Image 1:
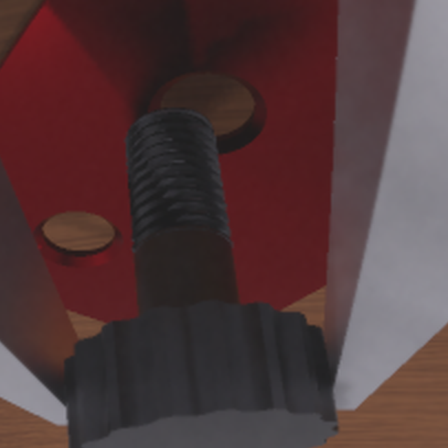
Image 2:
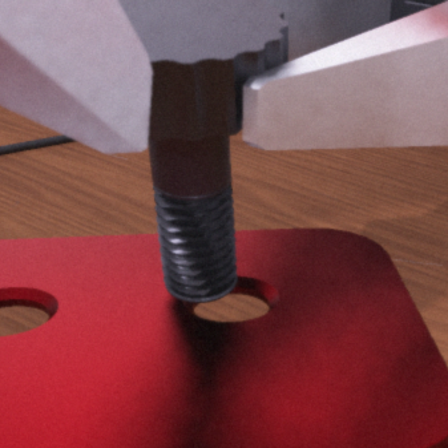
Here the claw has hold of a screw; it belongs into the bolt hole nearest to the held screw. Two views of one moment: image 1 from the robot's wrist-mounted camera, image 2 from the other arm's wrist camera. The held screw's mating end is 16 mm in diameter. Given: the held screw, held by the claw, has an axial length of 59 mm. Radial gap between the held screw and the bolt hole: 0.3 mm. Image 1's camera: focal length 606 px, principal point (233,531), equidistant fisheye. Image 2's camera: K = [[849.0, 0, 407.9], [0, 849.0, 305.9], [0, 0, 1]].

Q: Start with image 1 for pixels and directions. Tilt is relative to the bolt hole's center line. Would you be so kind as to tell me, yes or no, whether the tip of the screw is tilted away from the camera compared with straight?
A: No

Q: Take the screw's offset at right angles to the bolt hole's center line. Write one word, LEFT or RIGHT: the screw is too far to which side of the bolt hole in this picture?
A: LEFT

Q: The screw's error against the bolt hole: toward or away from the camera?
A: Away

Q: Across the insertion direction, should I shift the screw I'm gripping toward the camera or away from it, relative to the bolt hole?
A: I should shift it toward the camera.

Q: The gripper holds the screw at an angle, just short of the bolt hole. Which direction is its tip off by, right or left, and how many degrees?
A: Left, 6 degrees

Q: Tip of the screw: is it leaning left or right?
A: Left.

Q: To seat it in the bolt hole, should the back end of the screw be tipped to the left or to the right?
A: left
